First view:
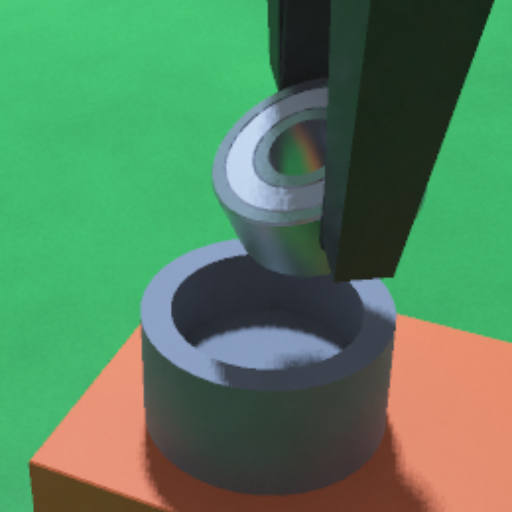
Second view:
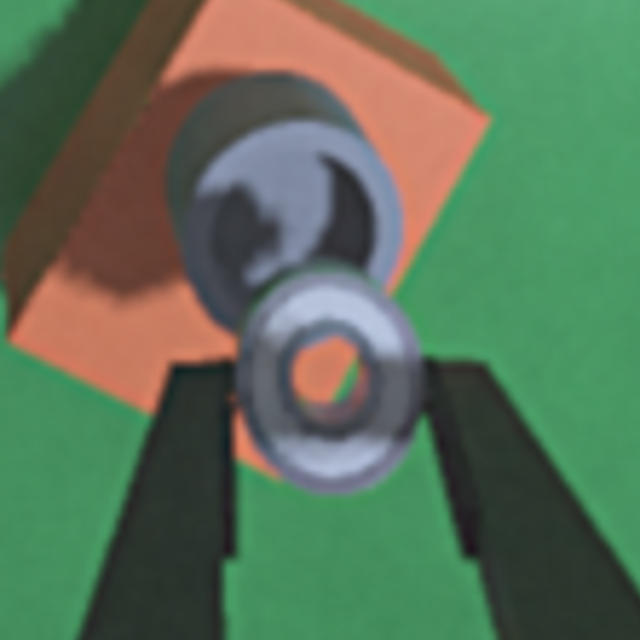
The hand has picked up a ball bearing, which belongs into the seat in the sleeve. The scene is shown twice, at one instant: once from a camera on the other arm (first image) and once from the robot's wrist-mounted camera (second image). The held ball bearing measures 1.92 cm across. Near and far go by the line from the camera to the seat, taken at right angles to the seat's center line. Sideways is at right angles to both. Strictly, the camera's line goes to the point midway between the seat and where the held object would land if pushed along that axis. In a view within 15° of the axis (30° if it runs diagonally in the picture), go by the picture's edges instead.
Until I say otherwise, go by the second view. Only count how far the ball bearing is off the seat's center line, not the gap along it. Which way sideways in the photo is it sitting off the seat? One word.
left
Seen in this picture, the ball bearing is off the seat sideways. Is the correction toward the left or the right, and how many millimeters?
Toward the right, 2.5 mm
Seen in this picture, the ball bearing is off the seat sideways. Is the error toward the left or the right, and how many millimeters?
Toward the left, 2.5 mm
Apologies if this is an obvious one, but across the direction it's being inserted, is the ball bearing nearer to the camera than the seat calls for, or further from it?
further
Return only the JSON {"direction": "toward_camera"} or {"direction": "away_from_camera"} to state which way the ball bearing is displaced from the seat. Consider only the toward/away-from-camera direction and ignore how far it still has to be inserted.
{"direction": "away_from_camera"}
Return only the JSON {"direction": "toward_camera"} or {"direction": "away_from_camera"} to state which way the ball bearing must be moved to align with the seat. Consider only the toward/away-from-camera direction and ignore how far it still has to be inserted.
{"direction": "toward_camera"}
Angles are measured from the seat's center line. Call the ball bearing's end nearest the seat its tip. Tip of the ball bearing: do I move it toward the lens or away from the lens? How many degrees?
Toward the lens, 25°
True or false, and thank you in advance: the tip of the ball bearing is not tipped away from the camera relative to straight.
False
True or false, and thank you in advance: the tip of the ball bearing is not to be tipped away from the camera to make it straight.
True
